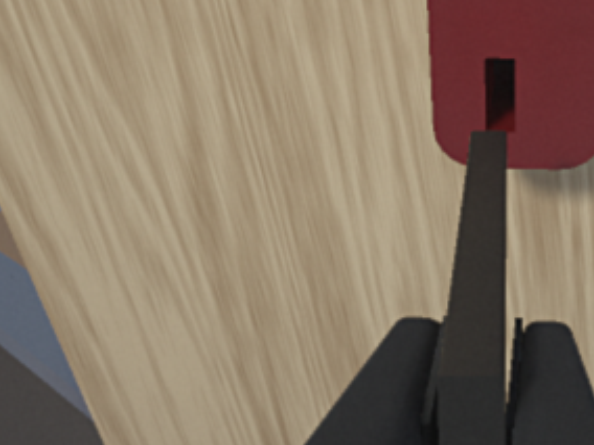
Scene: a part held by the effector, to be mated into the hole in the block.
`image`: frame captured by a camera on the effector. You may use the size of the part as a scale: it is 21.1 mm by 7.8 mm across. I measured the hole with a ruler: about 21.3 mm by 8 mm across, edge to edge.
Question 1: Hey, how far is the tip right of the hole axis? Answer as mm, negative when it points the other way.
+0.5

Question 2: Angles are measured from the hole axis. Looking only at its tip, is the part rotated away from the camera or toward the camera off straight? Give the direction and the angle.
Away from the camera, 7°

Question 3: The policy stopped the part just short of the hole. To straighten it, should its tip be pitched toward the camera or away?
Its tip should be pitched toward the camera.

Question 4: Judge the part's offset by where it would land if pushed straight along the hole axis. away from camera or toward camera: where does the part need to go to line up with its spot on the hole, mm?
toward camera, 2.8 mm

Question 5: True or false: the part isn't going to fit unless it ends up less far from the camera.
True

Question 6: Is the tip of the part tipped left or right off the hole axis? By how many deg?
2° left

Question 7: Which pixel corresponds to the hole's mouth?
x=500, y=96

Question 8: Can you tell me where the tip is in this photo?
x=489, y=176

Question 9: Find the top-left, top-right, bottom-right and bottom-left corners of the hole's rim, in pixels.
x=484, y=57, x=516, y=58, x=515, y=133, x=485, y=132

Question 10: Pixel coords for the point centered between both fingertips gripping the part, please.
x=483, y=342

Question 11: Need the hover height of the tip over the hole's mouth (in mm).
35.8

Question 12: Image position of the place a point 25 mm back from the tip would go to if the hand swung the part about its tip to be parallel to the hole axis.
x=477, y=243

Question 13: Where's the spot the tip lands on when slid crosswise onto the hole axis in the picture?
x=488, y=164
